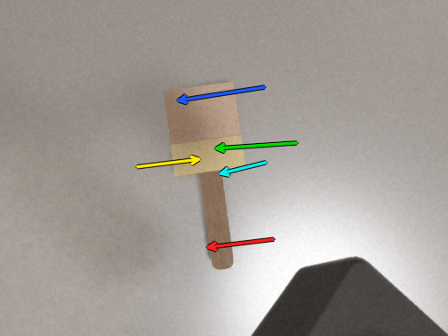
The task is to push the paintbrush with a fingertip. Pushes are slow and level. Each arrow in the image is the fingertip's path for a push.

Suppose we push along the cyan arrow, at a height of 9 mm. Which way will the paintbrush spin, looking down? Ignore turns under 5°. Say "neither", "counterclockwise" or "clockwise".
clockwise
